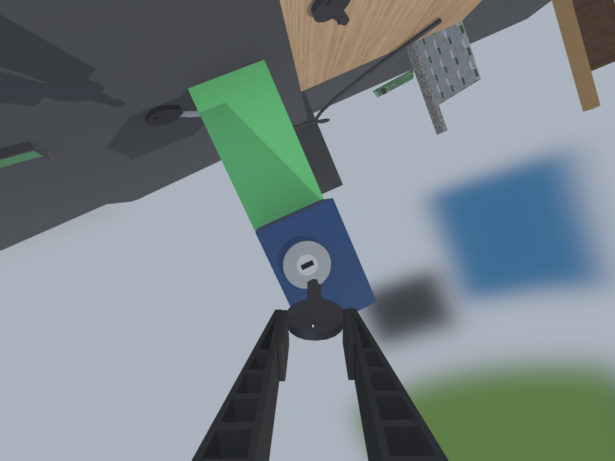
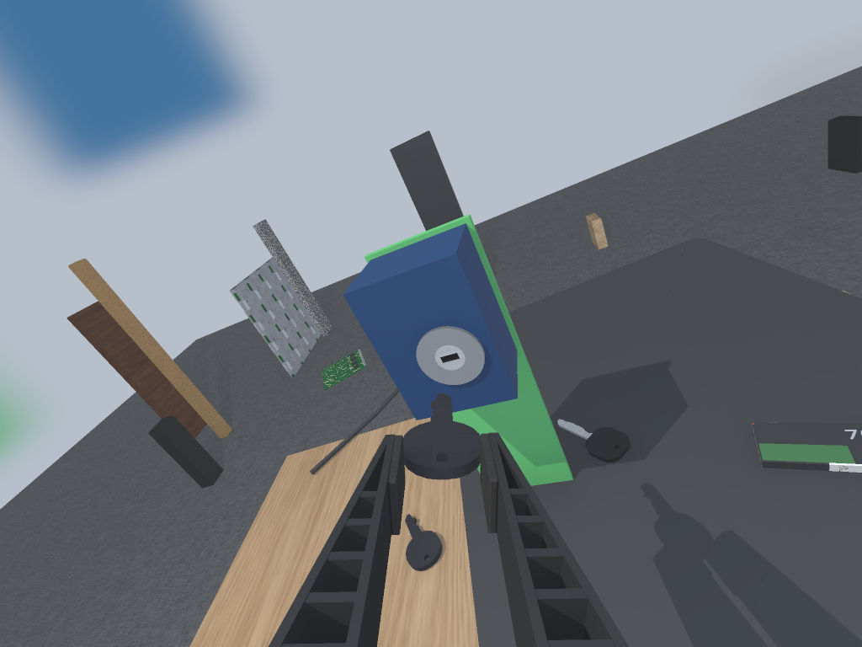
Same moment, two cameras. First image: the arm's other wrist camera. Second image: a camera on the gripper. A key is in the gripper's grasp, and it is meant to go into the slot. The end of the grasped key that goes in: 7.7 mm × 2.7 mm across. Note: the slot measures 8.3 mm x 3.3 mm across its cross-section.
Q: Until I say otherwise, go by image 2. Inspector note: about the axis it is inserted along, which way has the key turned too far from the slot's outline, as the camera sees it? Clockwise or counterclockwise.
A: clockwise

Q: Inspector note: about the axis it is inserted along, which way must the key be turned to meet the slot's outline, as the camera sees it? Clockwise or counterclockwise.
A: counterclockwise

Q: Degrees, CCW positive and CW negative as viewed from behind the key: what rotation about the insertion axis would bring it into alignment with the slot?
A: 22°

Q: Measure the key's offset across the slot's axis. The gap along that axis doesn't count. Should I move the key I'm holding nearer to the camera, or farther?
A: I should move it farther.

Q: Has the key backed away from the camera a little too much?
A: No

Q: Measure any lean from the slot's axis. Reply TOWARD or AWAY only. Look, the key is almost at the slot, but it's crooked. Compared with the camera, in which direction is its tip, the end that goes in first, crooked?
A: AWAY

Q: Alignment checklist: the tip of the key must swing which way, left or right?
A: right

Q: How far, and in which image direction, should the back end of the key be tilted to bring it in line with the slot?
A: 7° to the left
